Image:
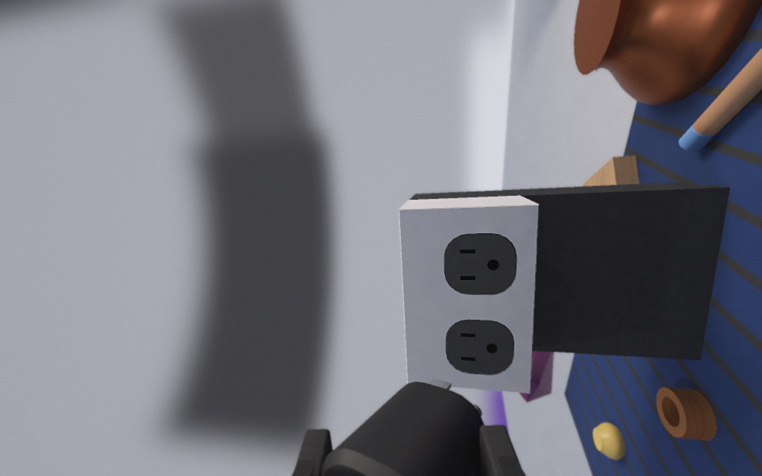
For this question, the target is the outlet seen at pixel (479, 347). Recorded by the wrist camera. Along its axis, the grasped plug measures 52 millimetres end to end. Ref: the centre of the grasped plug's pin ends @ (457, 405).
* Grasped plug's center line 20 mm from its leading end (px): (433, 439)
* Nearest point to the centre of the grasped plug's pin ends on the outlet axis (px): (493, 433)
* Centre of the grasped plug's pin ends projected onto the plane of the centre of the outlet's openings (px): (454, 328)
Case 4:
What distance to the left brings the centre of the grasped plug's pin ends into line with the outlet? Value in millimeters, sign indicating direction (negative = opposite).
-10.6
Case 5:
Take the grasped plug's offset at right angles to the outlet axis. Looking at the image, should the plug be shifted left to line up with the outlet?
No
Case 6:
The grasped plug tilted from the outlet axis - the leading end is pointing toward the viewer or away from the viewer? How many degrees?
13° away
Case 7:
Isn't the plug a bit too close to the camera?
Yes
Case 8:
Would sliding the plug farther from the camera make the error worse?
No
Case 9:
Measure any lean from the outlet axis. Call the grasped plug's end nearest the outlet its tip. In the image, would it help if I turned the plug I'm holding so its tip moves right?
No
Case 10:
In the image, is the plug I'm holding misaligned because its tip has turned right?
Yes
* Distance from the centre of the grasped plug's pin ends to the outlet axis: 14.8 mm
